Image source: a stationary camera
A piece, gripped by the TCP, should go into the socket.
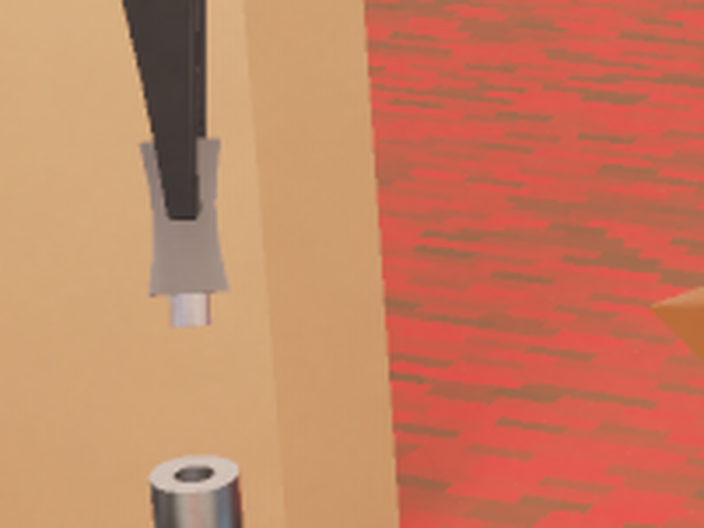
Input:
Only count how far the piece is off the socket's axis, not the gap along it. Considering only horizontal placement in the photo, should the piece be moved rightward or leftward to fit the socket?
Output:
It should be moved leftward.

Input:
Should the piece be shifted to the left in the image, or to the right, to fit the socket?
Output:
It should be shifted to the left.

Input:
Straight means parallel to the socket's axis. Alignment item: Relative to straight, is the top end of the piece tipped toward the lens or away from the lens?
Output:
The top end is tipped 22° away from the lens.

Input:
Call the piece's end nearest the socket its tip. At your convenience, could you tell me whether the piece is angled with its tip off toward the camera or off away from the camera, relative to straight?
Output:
Toward
